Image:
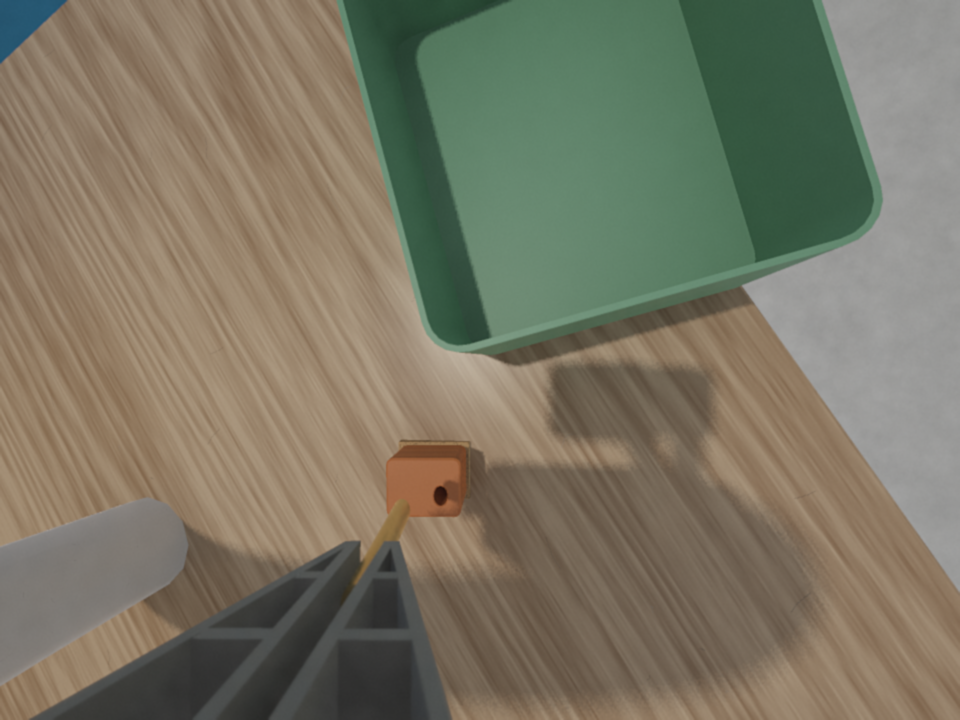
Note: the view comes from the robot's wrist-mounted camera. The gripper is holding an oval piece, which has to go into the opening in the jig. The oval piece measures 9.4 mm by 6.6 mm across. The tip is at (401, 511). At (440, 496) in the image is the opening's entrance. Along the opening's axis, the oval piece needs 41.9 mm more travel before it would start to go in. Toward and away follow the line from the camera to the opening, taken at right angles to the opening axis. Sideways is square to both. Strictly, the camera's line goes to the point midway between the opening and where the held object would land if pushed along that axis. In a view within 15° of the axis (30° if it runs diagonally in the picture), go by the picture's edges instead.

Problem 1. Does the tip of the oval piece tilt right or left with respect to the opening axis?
left
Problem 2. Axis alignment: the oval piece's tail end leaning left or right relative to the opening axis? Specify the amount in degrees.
right, 3 deg
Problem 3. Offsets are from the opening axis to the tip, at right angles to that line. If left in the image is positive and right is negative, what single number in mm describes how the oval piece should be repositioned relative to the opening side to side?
-11.4 mm
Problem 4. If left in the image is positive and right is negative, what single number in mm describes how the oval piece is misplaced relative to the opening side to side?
+11.4 mm
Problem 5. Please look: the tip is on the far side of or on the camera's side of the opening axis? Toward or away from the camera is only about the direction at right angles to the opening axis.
camera's side
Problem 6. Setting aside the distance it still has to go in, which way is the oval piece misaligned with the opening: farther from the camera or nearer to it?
Nearer
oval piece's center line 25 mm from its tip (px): (387, 539)
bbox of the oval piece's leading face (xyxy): [393, 498, 410, 523]
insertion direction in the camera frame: [0.05, 0.00, 1.00]
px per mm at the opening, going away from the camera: 2.1
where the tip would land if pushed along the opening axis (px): (422, 479)
